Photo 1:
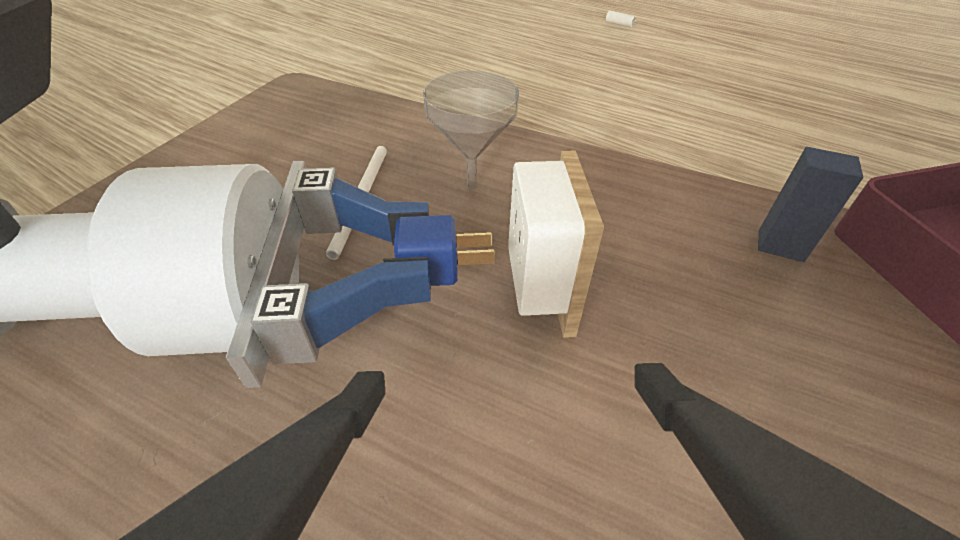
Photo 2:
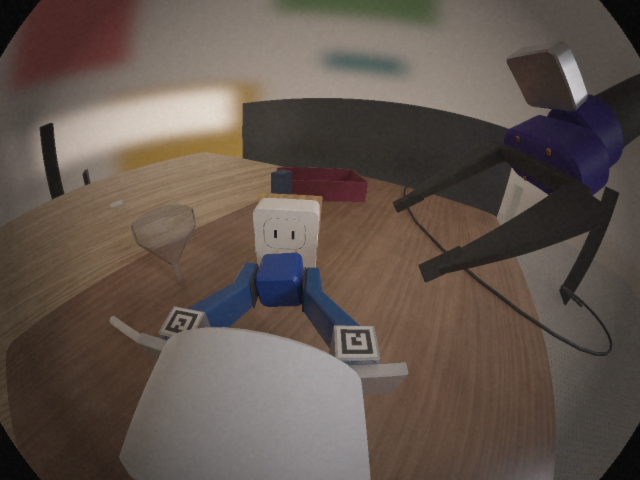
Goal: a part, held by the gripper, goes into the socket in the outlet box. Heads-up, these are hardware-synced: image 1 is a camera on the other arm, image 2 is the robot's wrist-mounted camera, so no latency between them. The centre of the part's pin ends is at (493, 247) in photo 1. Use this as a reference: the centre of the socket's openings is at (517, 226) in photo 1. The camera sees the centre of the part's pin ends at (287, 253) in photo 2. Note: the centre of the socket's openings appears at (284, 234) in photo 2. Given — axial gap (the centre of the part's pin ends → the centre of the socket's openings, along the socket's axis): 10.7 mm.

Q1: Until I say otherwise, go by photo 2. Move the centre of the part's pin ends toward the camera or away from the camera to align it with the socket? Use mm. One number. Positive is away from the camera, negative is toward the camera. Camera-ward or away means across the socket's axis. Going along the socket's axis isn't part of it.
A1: -8
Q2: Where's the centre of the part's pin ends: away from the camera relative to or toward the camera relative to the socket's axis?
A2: Away
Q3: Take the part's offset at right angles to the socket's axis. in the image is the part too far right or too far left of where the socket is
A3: too far right
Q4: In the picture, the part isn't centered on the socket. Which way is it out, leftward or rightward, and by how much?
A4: Rightward, 5 mm
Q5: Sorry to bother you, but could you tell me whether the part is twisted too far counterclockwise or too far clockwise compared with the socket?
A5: Counterclockwise
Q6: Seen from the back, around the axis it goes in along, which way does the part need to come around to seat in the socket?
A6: Clockwise
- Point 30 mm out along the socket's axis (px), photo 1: (447, 229)
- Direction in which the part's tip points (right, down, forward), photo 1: [1.00, -0.05, 0.05]
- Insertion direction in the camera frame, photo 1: [1.00, -0.05, 0.05]
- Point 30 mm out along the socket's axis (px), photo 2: (277, 258)
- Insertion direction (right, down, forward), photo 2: [0.01, -0.50, 0.87]
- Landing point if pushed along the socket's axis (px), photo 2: (289, 245)
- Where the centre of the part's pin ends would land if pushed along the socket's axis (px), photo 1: (517, 246)
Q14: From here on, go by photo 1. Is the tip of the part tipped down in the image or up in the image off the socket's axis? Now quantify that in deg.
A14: 0.0°
